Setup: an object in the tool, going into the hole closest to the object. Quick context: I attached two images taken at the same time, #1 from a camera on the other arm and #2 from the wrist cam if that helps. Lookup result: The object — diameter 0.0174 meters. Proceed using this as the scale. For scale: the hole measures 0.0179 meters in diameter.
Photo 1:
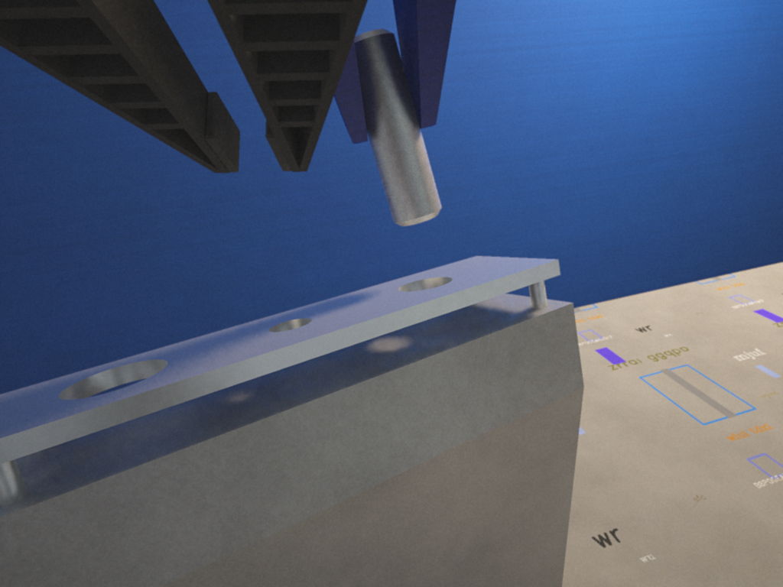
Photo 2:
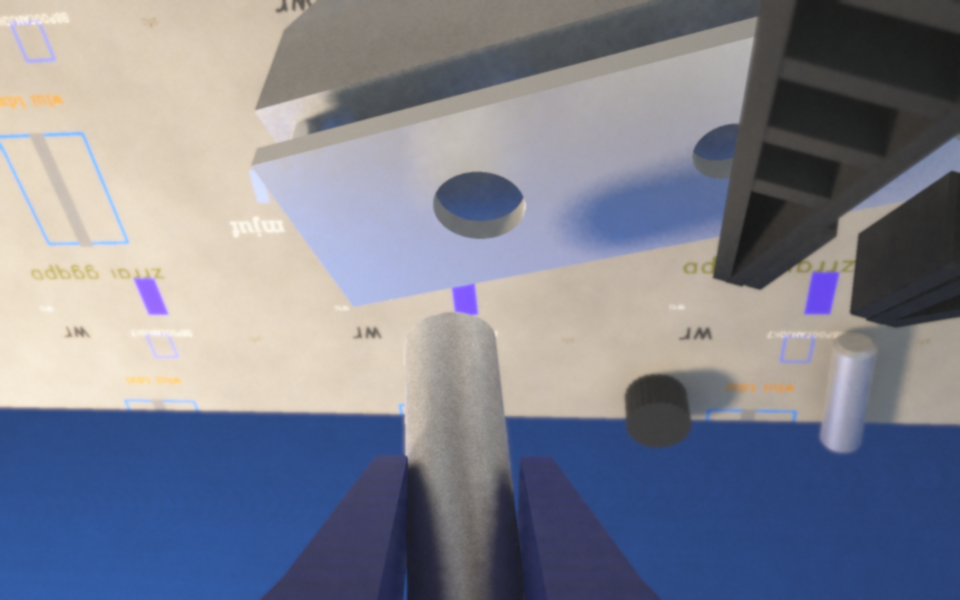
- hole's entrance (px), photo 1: [425, 284]
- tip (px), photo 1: [419, 220]
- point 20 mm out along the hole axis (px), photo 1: [413, 223]
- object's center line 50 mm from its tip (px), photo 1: [376, 72]
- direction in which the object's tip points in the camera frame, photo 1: [0.29, 0.92, 0.26]
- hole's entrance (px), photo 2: [479, 206]
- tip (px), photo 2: [450, 334]
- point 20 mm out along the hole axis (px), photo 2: [475, 286]
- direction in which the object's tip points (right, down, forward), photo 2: [-0.07, -0.73, 0.68]
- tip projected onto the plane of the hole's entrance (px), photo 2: [455, 258]
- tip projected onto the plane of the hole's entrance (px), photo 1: [429, 274]
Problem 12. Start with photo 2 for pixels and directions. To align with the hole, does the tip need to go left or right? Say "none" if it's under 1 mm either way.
right
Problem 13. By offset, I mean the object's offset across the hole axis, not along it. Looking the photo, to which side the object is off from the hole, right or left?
Left
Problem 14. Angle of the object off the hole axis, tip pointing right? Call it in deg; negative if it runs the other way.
-6
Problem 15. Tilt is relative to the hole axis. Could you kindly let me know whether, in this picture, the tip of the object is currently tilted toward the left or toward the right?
The tip is tilted toward the left.
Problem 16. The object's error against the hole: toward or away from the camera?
Away
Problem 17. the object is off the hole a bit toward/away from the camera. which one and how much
away, 15.2 mm
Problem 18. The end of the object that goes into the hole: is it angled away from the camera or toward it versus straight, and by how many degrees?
Away from the camera, 3°
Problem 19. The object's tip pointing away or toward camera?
away
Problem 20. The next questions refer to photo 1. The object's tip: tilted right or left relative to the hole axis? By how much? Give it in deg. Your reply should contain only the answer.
right, 5°
